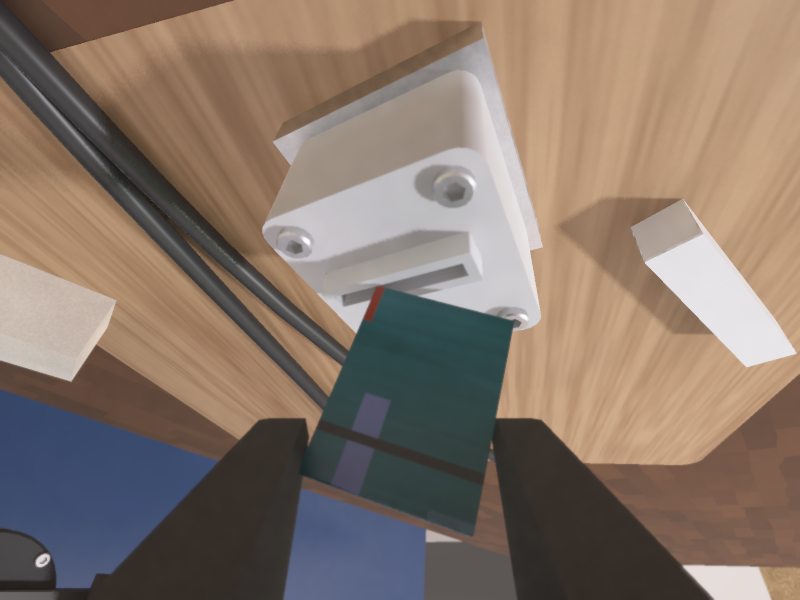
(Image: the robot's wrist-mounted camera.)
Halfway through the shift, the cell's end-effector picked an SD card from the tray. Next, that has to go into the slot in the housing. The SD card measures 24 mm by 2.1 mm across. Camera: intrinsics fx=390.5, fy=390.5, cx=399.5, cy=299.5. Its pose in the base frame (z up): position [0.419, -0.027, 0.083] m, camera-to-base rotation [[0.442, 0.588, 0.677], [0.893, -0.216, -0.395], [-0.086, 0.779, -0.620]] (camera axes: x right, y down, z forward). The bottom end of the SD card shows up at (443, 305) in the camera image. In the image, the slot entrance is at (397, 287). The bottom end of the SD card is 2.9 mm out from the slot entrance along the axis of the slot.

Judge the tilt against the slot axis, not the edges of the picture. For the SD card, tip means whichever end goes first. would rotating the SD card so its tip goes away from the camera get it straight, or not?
yes
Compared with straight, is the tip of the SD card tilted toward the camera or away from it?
The tip is tilted 6° toward the camera.
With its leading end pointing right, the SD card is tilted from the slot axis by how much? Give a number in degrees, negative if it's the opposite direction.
13
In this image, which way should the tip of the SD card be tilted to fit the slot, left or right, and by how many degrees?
Left, 13 degrees
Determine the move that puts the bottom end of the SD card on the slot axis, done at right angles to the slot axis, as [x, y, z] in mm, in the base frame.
[-4.1, -7.0, 0.0]
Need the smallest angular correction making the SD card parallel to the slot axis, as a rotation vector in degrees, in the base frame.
[-14, 0, 0]
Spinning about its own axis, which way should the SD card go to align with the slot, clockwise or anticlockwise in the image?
It should go anticlockwise.
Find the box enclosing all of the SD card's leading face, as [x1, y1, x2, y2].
[377, 284, 514, 326]
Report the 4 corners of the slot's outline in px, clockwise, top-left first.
(334, 297), (462, 263), (468, 275), (343, 306)
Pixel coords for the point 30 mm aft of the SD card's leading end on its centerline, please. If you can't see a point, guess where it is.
(386, 488)
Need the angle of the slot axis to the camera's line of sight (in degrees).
50°
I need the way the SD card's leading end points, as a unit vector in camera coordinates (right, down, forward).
[0.31, -0.81, 0.51]
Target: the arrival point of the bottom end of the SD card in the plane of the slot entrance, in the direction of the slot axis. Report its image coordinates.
(443, 292)
